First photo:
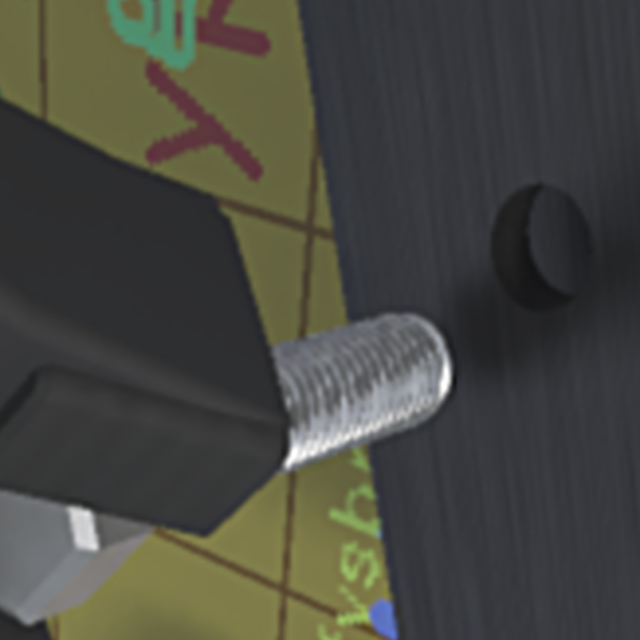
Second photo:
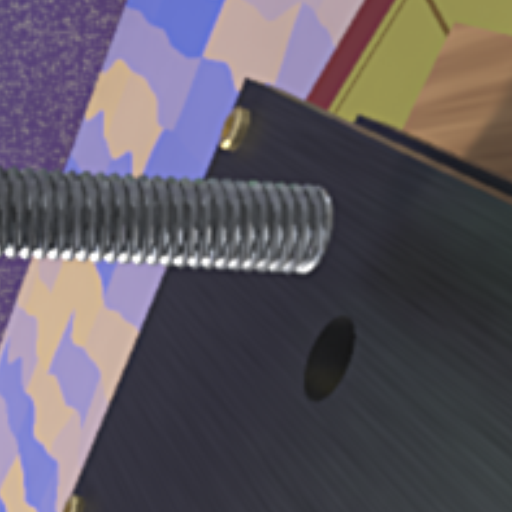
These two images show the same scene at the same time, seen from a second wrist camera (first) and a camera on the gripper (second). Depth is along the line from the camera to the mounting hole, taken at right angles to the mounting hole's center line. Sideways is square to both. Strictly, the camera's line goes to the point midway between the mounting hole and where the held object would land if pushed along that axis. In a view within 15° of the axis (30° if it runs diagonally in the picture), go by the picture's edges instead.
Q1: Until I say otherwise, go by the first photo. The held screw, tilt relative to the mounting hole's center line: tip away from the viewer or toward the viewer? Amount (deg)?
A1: away, 12.4°
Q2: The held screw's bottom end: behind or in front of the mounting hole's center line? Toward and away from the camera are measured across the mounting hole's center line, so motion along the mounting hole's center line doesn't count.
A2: behind
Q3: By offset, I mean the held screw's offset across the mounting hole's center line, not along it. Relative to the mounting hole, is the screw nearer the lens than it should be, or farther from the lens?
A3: Farther
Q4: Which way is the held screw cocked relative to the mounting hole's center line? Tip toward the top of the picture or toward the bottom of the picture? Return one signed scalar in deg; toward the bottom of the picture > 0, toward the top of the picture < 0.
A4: 3.5
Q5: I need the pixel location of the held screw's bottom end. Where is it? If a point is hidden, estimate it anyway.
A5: (403, 369)
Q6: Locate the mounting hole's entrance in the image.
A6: (540, 249)
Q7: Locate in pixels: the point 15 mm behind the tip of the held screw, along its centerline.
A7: (292, 404)
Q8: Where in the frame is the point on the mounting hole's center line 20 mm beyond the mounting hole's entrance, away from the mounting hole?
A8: (345, 331)
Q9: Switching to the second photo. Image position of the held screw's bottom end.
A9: (311, 229)
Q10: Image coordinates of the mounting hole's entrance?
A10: (328, 358)
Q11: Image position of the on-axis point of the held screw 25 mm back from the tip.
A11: (55, 215)
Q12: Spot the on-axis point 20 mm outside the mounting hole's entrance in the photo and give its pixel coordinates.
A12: (132, 302)
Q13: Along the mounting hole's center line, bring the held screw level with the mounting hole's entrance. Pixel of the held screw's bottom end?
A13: (352, 242)
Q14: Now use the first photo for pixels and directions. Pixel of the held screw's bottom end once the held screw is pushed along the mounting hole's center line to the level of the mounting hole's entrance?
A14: (441, 352)
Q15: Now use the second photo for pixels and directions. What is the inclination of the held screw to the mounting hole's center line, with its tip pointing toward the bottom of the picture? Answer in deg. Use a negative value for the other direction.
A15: -12.1
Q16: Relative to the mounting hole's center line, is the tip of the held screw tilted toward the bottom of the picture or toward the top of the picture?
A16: up
